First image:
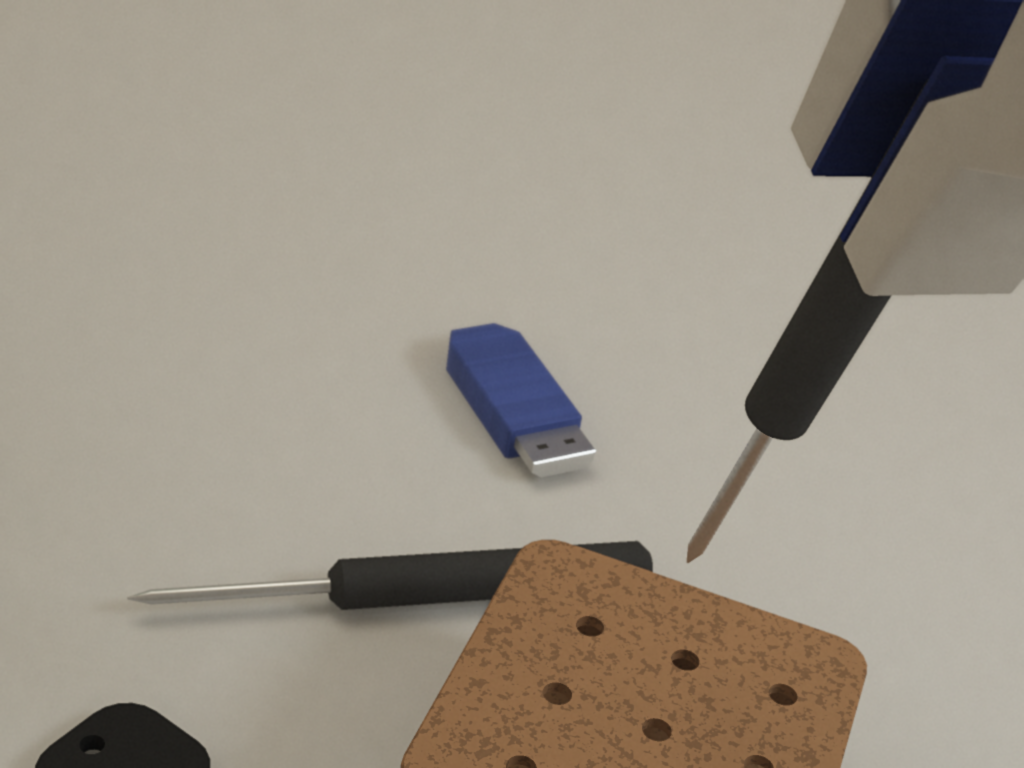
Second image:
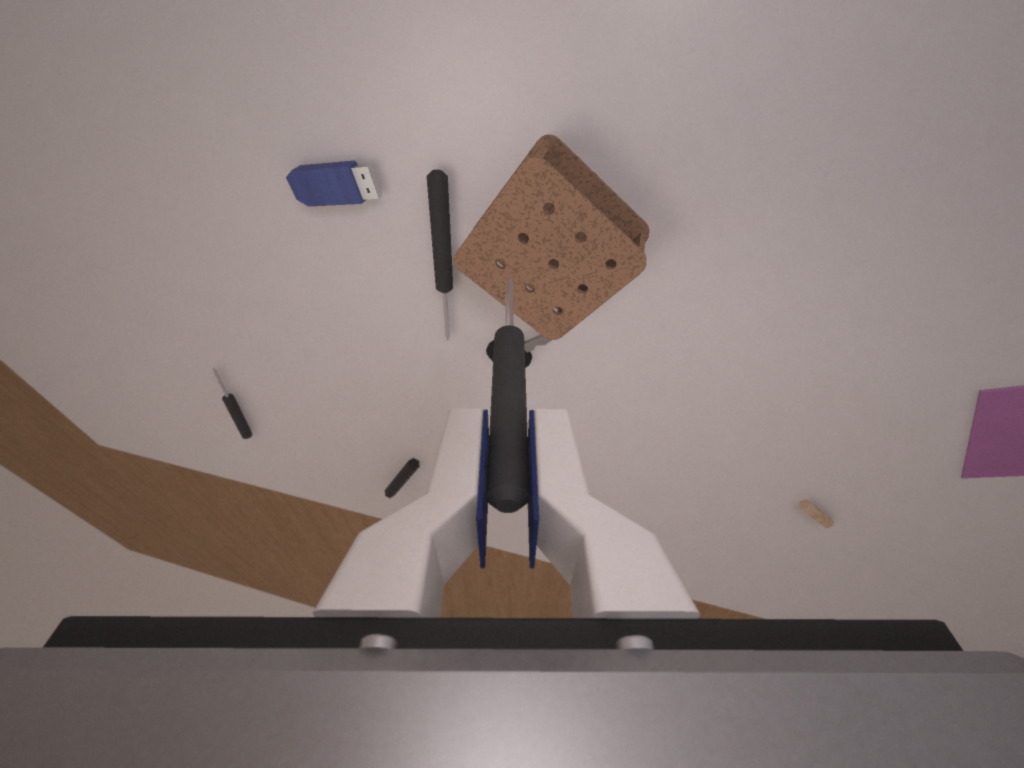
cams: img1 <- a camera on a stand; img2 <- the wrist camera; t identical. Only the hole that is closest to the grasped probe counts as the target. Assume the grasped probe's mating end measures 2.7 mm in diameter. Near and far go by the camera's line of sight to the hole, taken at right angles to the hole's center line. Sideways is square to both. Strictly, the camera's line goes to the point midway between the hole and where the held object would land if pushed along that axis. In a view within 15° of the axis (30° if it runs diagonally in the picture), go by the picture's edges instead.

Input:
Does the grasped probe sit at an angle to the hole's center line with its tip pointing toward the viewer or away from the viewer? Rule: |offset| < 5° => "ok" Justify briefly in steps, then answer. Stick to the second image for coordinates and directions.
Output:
Tip at (509, 277)
50 mm back along its center line: (509, 363)
If it were straight, that would be at (465, 367)
The difference has a component of 18.3 px toward the viewer
At about 2.38 px/mm, that's 18.3 / 2.38 = 7.7 mm
Its back end leans asin(7.7 / 50) = 9° that way, so its tip points away from the viewer
Answer: away
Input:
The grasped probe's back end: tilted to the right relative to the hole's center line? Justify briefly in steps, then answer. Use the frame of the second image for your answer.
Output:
Tip at (509, 277)
50 mm back along its center line: (509, 363)
If it were straight, that would be at (465, 367)
The difference has a component of 36.7 px to the right
At about 3.46 px/mm, that's 36.7 / 3.46 = 10.6 mm
Its back end leans asin(10.6 / 50) = 12° that way, so its tip points to the left
Answer: yes
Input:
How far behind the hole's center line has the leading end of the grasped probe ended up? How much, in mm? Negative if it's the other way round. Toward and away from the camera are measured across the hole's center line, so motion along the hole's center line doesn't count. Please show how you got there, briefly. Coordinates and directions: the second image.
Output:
The second image: tip at (509, 277), hole at (523, 238)
The first image: tip at (687, 562), hole at (685, 660)
Let g be the gap along the axis, d the offset away from the second image's camera, and s the offset to the right in the second image
s ≈ 2.1 mm
In the second image it looks 14.4 mm out along the axis: 0.5 g + 0.87 d - 0.01 s = 14.4
In the first image it looks 14.2 mm out along the axis: 0.71 g - 0.09 d - 0.69 s = 14.2
Solving: g = 22.5 mm, d = 3.6 mm
Answer: 3.6
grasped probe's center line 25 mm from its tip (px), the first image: (744, 466)
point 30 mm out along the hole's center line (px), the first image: (722, 520)
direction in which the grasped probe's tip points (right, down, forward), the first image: [-0.24, 0.61, 0.75]
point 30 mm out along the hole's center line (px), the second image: (502, 277)
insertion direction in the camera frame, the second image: [0.26, -0.69, 0.67]
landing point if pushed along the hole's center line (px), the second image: (524, 248)
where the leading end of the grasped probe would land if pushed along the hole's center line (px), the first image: (661, 665)
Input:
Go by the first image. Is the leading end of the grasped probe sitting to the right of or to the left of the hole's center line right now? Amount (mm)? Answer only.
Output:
3.4 mm left
